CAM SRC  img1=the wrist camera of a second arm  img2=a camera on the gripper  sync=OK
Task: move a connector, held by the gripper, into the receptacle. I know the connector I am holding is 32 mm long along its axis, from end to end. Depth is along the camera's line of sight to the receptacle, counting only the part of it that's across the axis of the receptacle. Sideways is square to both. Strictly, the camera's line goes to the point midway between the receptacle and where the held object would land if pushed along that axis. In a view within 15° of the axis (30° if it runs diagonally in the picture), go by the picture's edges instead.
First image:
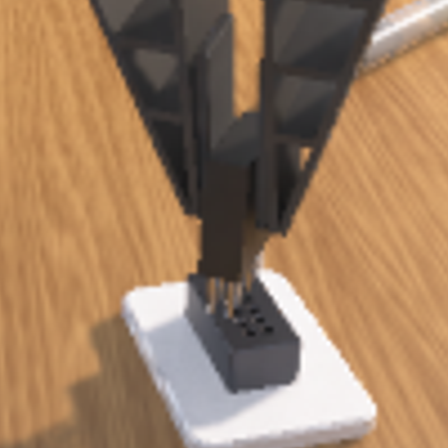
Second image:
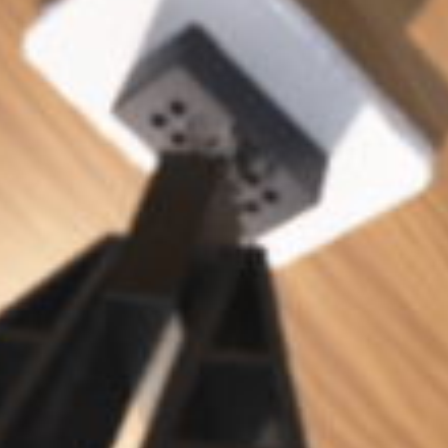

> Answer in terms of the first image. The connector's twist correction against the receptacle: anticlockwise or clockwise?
The twist correction is anticlockwise.
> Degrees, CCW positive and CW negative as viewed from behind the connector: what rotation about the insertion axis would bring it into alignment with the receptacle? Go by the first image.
38°
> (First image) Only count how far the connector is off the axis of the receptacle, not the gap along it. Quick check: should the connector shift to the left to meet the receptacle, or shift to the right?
It should shift to the right.
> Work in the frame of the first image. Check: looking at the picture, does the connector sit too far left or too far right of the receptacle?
Too far left
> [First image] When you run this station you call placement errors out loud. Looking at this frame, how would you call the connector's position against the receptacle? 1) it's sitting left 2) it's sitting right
1
